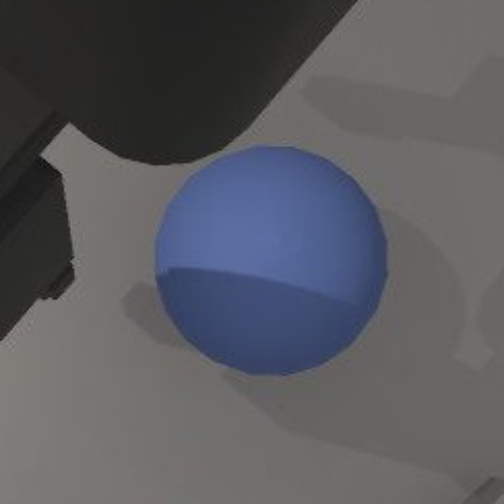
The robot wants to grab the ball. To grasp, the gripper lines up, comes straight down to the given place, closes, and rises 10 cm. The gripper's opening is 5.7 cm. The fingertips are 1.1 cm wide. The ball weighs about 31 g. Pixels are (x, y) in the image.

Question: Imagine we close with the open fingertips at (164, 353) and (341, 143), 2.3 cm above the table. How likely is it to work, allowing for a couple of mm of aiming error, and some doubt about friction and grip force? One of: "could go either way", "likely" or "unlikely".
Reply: likely
